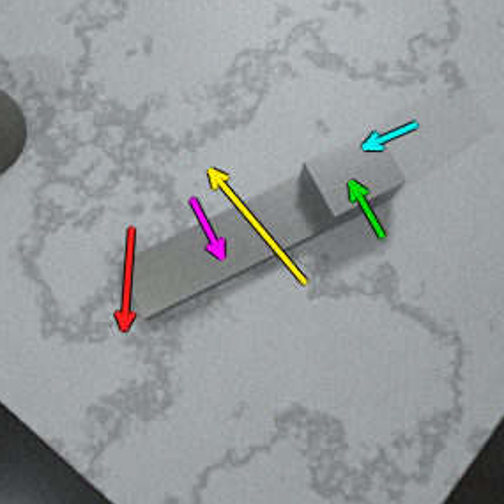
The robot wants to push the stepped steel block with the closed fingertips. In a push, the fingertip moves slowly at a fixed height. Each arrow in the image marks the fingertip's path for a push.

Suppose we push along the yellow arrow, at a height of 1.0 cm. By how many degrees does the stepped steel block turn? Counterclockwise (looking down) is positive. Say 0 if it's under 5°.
-46
